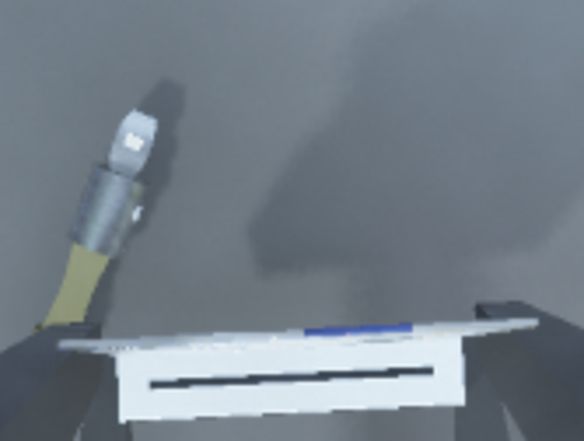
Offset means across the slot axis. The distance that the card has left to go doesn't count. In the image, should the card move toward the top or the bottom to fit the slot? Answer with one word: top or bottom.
bottom

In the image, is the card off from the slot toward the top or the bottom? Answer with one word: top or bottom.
top

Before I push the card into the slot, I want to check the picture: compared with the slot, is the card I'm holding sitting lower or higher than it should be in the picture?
higher

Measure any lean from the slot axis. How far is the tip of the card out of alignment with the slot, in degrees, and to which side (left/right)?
2 degrees, left

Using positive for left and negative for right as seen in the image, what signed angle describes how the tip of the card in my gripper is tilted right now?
2°

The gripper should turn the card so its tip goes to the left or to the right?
So the tip goes to the right.

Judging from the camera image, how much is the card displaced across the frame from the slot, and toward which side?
2.4 mm toward the left

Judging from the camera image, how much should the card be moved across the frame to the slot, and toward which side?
2.4 mm toward the right

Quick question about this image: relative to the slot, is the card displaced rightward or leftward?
It's displaced leftward.
